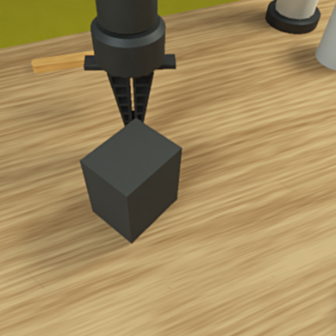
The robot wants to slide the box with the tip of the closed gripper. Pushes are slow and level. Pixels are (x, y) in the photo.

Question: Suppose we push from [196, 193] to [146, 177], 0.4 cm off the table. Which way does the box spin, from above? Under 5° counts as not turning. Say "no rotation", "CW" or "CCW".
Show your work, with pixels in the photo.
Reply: In the photo, it goes mostly left.
The center of mass is at [133, 182]. Projected to the push's height, it's at [135, 203].
The push's line passes above the center of mass.
Pushing left, above the center of mass, turns it counterclockwise.
Answer: CCW
